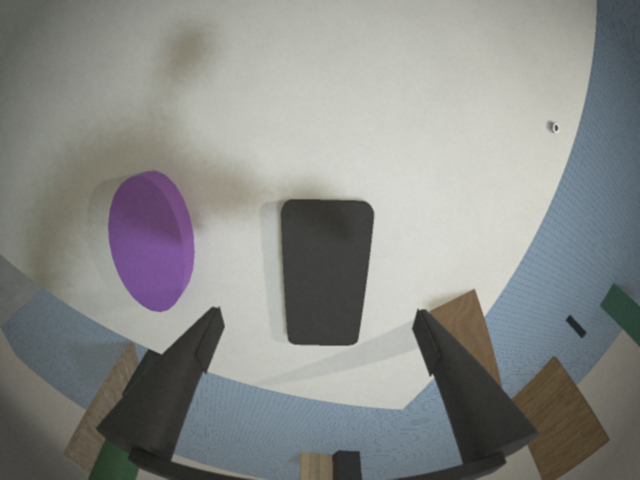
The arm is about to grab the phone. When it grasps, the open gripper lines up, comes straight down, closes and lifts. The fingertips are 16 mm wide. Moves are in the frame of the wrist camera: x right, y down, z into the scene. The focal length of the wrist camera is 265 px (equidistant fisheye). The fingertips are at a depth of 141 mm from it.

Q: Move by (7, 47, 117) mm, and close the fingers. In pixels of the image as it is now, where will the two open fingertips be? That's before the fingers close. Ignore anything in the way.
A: (272, 329) and (379, 330)

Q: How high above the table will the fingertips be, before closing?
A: 3 mm

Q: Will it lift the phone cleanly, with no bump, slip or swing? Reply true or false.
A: true
